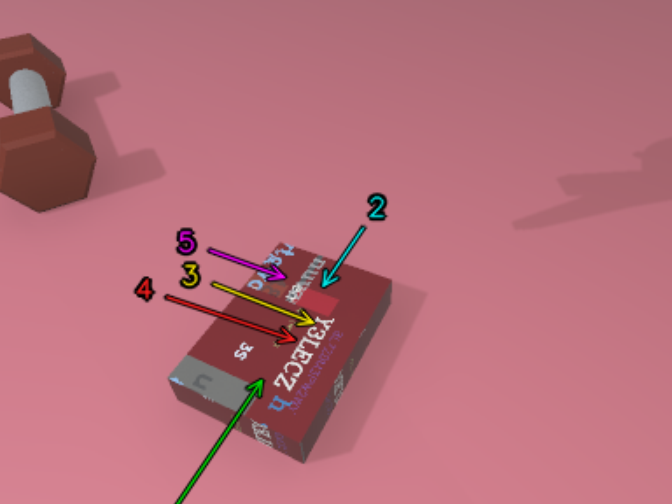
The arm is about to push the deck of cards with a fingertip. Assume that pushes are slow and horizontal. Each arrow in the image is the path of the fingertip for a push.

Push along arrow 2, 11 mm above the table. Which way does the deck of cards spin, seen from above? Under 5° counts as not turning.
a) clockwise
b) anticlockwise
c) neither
c
